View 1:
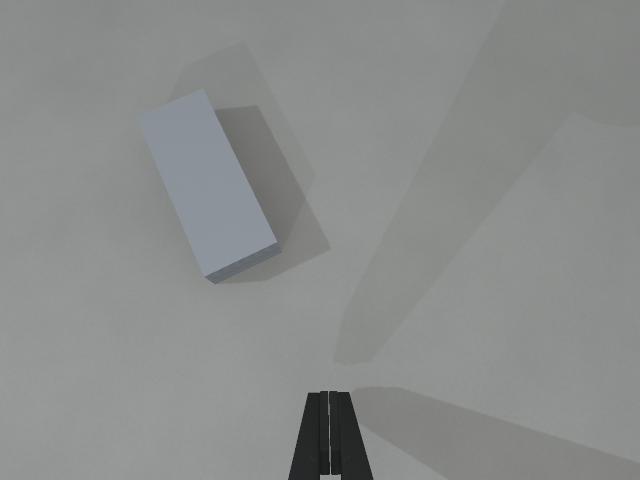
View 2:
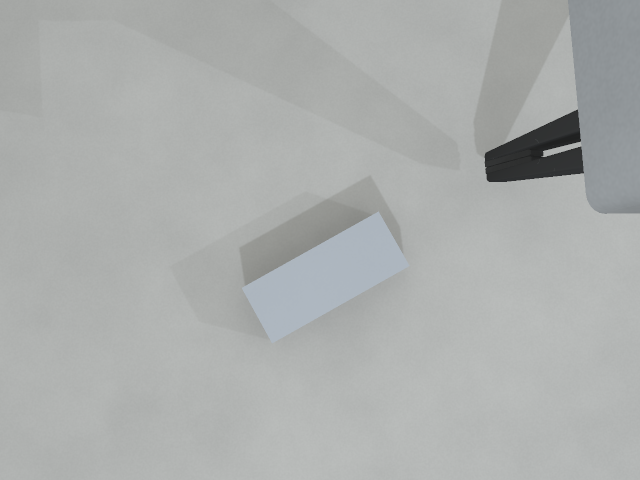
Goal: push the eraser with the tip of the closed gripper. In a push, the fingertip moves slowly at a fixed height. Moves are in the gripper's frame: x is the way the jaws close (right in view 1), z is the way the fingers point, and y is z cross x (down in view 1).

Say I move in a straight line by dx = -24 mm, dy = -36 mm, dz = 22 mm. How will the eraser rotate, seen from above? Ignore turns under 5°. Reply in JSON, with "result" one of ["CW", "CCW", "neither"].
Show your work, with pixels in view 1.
The push goes from [328, 401] to [245, 250].
In view 1, it goes mostly up.
The center of mass is at [208, 184].
The push's line passes through the center of mass.
Pushing up, through the center of mass, slides it with almost no turn.
Answer: {"result": "neither"}

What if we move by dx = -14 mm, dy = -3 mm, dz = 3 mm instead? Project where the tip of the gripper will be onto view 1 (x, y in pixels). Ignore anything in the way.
[275, 385]

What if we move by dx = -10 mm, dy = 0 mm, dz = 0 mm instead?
[290, 402]

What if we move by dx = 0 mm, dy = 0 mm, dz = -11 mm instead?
[330, 429]
